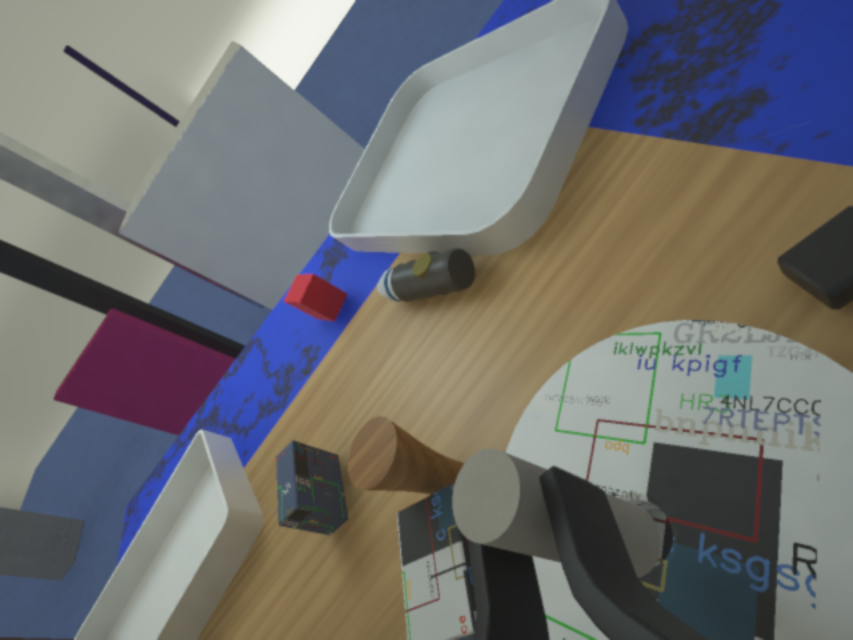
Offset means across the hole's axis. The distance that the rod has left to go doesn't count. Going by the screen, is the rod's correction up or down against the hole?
The correction is up on the screen.

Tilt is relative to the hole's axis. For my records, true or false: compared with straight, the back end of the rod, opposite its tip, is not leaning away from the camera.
False

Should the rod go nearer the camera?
No
